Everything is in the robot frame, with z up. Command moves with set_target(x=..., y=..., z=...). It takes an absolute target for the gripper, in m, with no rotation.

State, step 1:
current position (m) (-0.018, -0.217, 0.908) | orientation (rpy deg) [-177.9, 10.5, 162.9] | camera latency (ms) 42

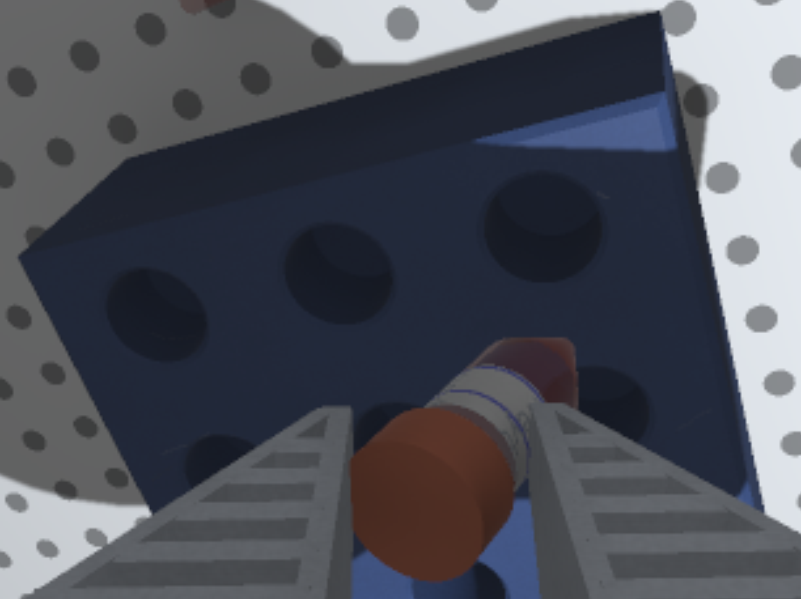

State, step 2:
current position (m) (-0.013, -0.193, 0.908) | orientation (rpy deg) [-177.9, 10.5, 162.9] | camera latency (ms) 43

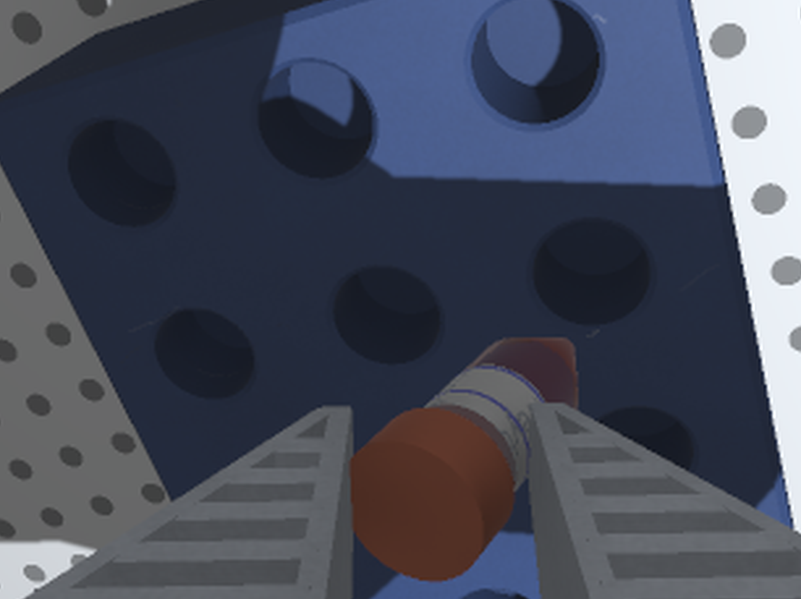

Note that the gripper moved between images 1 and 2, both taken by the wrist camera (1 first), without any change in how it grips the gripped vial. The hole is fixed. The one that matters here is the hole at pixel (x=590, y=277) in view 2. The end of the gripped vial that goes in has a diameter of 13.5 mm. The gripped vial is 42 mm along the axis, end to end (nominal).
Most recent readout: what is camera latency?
43 ms
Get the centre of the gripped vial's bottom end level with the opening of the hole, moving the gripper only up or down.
set_target(x=-0.013, y=-0.193, z=0.886)
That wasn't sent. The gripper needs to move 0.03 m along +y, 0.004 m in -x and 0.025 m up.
set_target(x=-0.017, y=-0.163, z=0.933)
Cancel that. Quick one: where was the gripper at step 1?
(-0.018, -0.217, 0.908)
